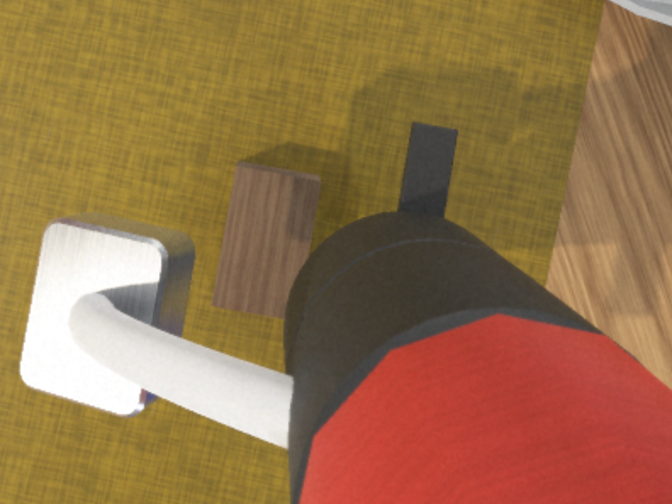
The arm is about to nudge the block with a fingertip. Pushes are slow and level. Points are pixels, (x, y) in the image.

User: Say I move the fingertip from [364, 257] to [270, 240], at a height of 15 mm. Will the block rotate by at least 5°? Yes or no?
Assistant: No
